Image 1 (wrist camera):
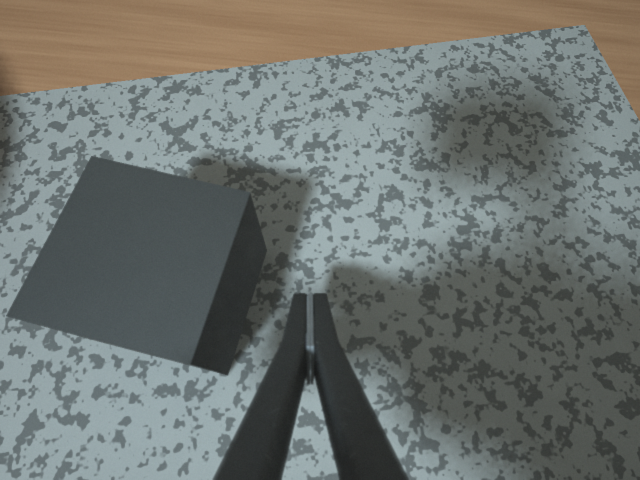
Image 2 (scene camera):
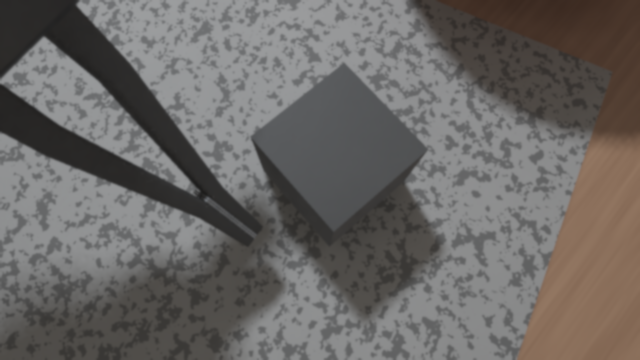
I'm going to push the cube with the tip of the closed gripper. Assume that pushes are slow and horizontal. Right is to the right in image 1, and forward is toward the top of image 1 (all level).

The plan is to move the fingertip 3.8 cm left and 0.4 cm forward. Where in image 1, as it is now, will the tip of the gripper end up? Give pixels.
(191, 296)

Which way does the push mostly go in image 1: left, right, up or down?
left

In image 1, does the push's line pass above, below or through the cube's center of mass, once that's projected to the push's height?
Below it

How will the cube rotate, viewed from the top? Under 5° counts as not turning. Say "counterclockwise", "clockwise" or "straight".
clockwise

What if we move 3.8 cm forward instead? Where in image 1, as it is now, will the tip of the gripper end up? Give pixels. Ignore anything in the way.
(311, 204)

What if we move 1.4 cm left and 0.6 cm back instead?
(265, 327)

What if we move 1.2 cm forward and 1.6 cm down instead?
(310, 284)

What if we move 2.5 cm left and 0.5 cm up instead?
(228, 305)

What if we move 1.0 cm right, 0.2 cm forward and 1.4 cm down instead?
(339, 312)
